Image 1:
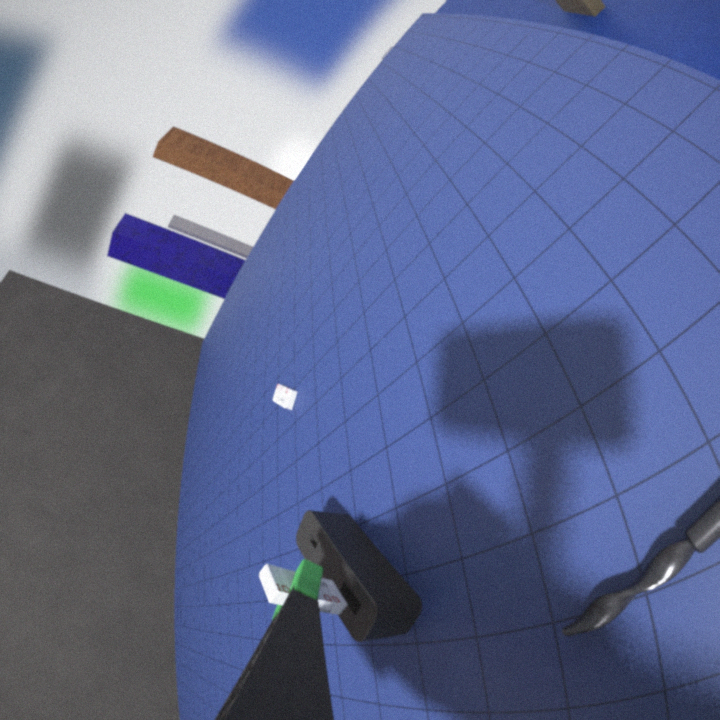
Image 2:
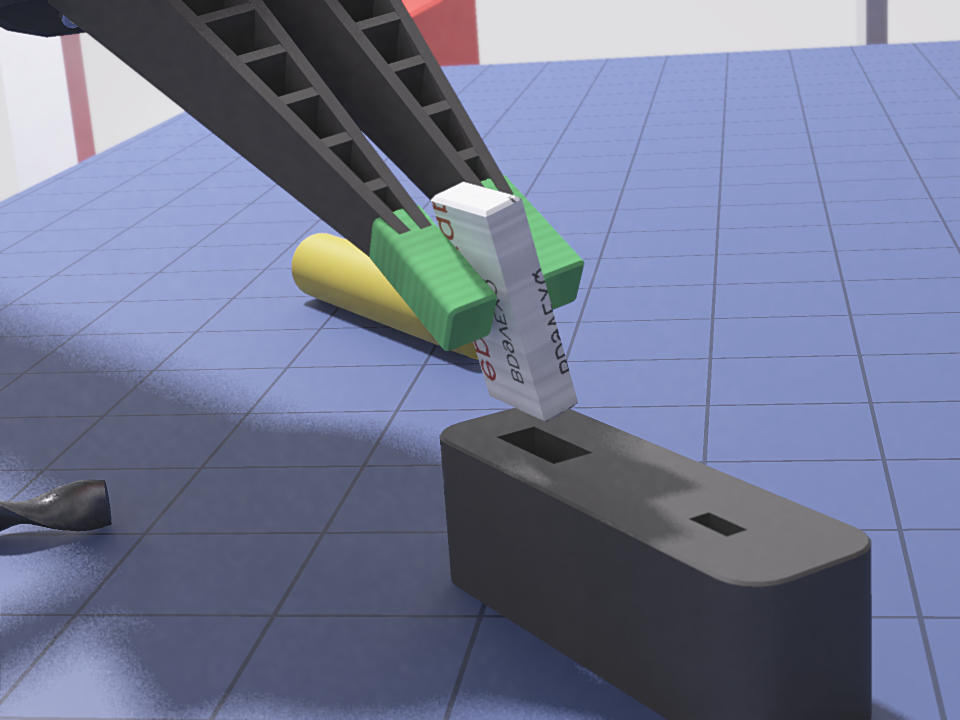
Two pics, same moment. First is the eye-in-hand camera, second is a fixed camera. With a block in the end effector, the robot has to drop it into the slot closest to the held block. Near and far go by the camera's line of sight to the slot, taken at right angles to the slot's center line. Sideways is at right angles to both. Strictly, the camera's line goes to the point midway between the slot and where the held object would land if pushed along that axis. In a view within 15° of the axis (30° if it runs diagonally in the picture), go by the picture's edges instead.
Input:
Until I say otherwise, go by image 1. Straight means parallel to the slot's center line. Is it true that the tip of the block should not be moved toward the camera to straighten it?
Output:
No
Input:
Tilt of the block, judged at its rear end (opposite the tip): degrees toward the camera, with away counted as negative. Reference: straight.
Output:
9.5°
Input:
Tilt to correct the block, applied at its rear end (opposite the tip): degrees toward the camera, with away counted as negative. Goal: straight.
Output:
-9.5°
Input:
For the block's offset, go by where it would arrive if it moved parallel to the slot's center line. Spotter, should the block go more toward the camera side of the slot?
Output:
No
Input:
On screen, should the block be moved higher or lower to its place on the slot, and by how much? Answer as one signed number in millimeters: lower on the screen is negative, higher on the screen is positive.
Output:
-1 mm
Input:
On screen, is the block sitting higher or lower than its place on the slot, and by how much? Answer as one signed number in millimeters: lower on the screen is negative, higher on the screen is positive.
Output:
+1 mm
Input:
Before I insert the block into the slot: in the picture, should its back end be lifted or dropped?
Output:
Dropped
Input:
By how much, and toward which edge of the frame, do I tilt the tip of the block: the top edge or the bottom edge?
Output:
10.2° toward the top edge
